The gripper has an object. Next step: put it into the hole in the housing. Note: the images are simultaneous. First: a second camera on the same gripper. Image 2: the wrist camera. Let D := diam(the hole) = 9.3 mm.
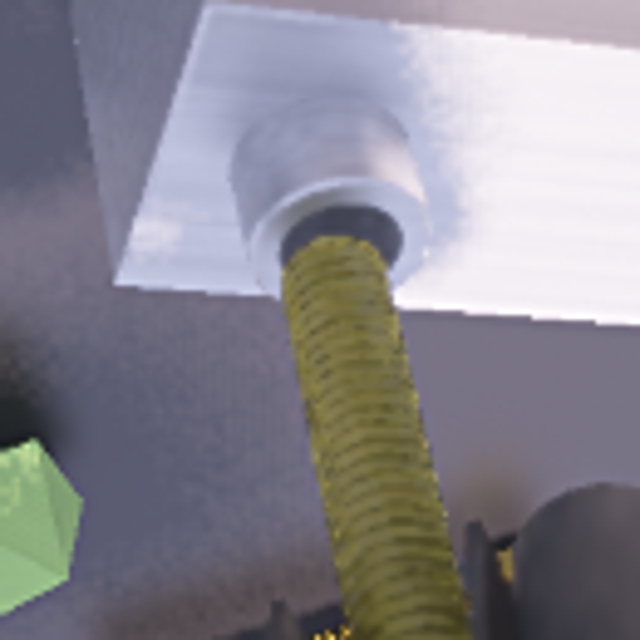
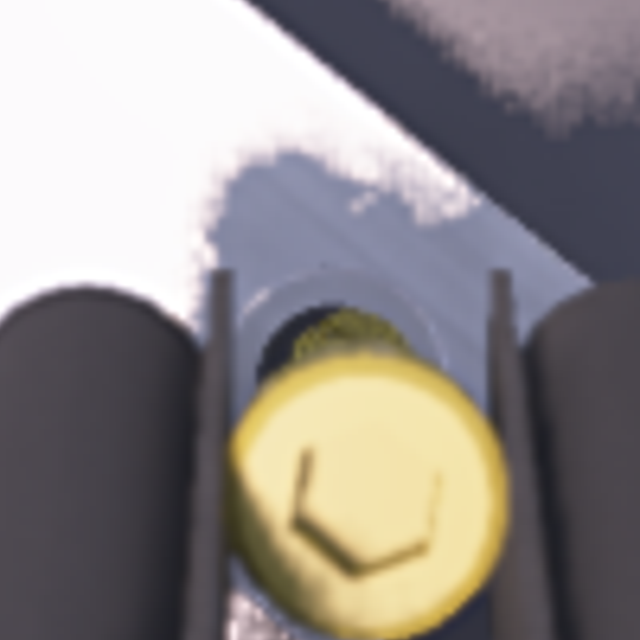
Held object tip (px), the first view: (332, 274)
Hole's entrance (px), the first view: (341, 249)
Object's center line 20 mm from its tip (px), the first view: (375, 472)
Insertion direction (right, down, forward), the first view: [-0.19, -0.70, 0.69]
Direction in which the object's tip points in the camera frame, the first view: [-0.16, -0.66, 0.74]
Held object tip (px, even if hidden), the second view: (353, 377)
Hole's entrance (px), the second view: (333, 383)
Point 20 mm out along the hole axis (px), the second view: (334, 394)
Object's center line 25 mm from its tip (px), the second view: (358, 427)
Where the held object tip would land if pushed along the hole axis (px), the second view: (353, 376)
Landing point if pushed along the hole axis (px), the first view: (328, 258)

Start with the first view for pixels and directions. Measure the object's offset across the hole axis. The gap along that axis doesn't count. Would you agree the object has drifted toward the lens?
No

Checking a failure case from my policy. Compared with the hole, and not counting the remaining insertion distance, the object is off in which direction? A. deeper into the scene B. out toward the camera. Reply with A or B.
A

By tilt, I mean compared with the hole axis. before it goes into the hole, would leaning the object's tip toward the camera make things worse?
no

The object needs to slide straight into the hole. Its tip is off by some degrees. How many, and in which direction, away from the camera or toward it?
4 degrees, away from the camera.
